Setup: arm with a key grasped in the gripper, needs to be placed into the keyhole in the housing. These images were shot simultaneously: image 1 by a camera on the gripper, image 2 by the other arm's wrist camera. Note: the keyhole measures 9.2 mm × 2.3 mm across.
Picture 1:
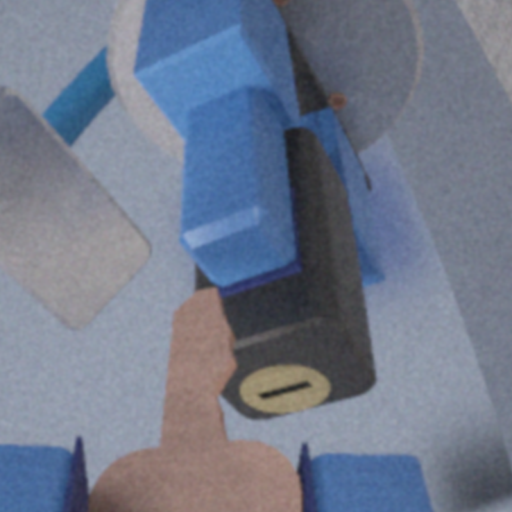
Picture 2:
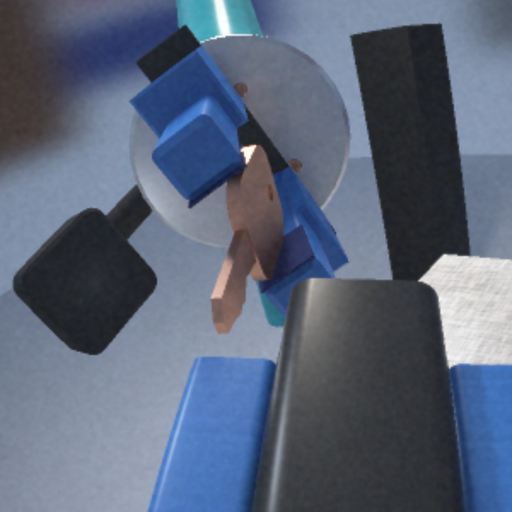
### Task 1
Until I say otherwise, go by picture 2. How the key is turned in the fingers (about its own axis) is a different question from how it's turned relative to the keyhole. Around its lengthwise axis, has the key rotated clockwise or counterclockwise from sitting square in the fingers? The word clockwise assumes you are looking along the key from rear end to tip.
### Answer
Counterclockwise

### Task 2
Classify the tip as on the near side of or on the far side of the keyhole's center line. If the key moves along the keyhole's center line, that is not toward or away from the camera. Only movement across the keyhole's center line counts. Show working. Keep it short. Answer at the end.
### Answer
Picture 2: tip at (220, 328), keyhole at (383, 328)
Picture 1: tip at (209, 293), keyhole at (284, 390)
Let g be the gap along the axis, d the offset away from picture 2's camera, and s the offset to the right in picture 2
s ≈ -27.5 mm
In picture 2 it looks 0.5 mm out along the axis: 0.67 g - 0.72 d - 0.17 s = 0.5
In picture 1 it looks -9.5 mm across the axis (right is positive): 0.85 d + 0.53 s = -9.5
Solving: g = 0.2 mm, d = 6.0 mm
Final answer: Far side

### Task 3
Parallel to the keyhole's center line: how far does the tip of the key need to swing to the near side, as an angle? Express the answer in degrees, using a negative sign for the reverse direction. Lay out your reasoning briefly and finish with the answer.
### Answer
Tip at (220, 328)
30 mm back along its center line: (252, 228)
If it were straight, that would be at (251, 236)
The difference has a component of 8.0 px to the near side
At about 3.87 px/mm, that's 8.0 / 3.87 = 2.1 mm
Its rear end leans asin(2.1 / 30) = 4° that way, so its tip points to the far side
Final answer: 4

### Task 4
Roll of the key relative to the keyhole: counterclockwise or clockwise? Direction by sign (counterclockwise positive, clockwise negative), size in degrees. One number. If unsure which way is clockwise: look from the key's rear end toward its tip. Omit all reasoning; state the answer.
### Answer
-10
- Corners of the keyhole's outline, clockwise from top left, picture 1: (257, 393), (307, 380), (313, 386), (262, 400)
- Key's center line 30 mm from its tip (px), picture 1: (192, 502)
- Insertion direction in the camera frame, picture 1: [0.02, -0.86, 0.52]
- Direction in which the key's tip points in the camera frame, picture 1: [0.08, -0.88, 0.48]
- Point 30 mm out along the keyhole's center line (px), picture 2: (381, 234)
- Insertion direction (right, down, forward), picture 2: [-0.02, 0.66, -0.75]
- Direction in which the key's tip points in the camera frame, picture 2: [-0.04, 0.71, -0.70]
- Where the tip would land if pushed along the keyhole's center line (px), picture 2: (220, 329)
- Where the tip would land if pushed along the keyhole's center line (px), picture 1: (209, 292)
